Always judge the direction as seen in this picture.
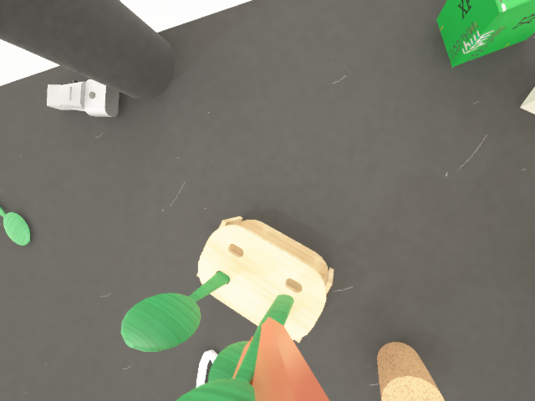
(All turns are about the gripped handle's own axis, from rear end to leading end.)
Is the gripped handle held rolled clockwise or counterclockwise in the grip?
Counterclockwise
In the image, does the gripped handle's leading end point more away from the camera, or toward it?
Away
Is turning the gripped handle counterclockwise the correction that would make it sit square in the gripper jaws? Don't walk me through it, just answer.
No
